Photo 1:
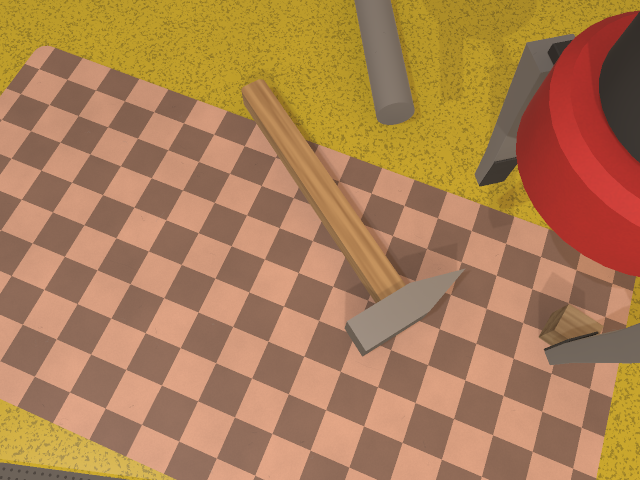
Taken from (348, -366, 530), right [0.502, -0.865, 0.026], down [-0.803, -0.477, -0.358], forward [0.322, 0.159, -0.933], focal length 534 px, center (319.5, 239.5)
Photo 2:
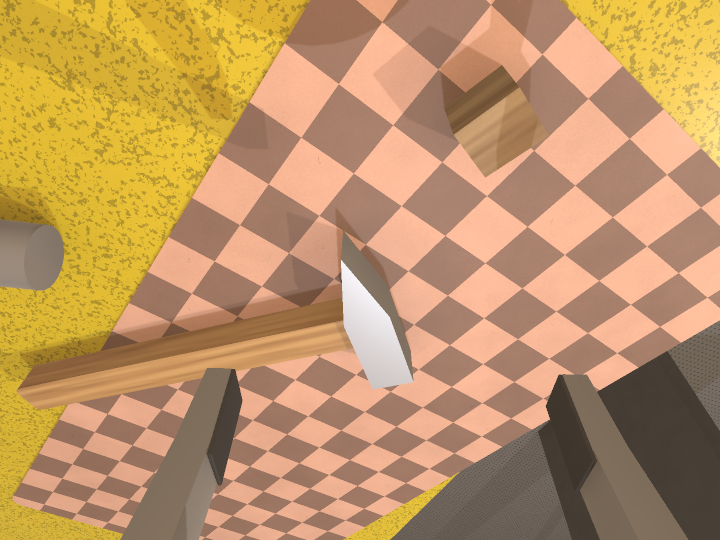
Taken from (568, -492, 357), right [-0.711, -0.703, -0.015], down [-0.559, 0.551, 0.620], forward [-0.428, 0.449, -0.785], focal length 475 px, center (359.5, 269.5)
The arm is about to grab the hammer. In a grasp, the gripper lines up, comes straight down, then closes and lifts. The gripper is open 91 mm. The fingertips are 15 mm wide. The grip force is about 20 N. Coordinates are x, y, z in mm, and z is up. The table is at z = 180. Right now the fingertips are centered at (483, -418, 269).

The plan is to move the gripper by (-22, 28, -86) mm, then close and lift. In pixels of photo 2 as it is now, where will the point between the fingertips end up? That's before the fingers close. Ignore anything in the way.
(375, 288)

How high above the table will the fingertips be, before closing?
4 mm

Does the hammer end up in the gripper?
Yes.

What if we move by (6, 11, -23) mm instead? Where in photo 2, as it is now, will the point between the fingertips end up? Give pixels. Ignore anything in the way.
(355, 339)

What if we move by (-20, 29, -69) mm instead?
(370, 311)
